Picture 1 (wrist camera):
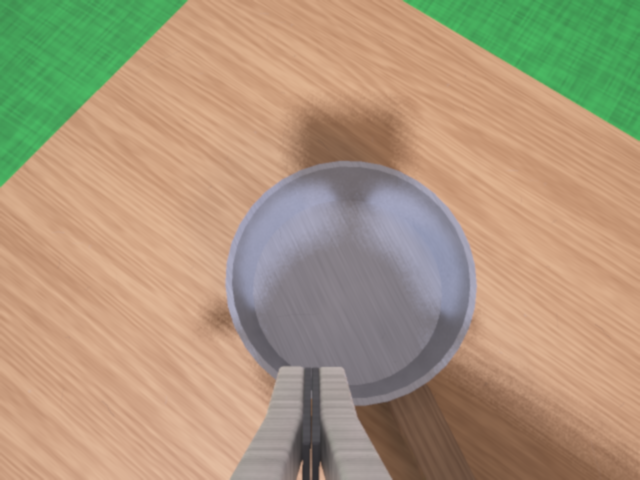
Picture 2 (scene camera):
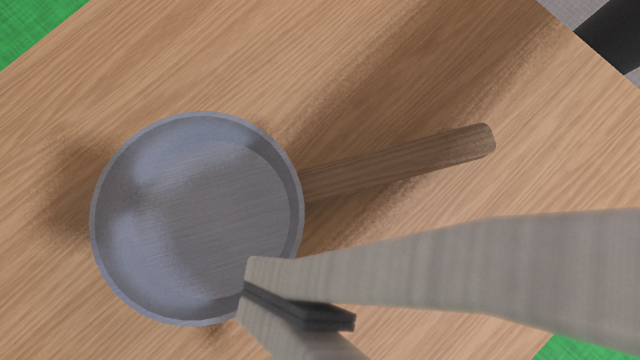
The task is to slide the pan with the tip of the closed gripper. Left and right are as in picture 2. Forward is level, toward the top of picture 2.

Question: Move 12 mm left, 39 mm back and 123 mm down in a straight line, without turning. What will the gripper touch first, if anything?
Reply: Nothing
